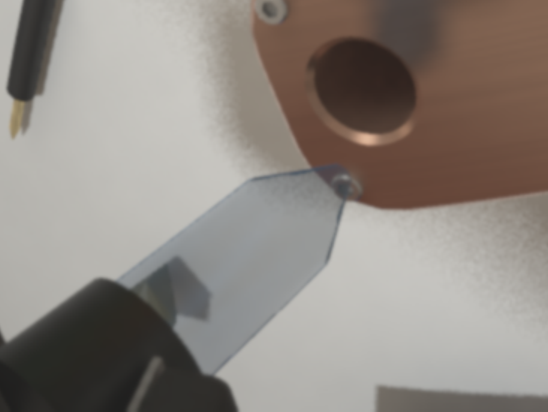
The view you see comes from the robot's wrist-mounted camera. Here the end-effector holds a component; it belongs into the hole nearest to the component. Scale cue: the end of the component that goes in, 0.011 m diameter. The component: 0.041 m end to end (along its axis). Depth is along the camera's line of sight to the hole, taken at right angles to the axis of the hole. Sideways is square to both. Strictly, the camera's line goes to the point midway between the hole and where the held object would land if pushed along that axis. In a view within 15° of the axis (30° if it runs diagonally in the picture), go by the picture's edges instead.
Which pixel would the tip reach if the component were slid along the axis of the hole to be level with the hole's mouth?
[375, 117]

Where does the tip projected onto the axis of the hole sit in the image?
[324, 148]

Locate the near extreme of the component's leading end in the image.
[345, 168]

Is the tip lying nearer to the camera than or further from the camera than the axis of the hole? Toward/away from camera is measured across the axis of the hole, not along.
Further

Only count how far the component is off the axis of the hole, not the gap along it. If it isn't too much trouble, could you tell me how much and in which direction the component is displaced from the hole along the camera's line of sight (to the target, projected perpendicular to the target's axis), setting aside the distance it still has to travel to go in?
2 mm away from the camera

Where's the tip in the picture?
[340, 175]

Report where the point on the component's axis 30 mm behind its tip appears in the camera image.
[137, 351]

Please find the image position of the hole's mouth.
[361, 92]

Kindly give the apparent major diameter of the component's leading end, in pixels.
27 px

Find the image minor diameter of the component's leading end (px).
17 px

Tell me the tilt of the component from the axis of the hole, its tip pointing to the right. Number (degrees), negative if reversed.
12

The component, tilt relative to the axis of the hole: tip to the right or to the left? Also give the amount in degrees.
Right, 12°

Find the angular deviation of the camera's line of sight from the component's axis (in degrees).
49°

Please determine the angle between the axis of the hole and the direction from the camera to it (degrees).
36°
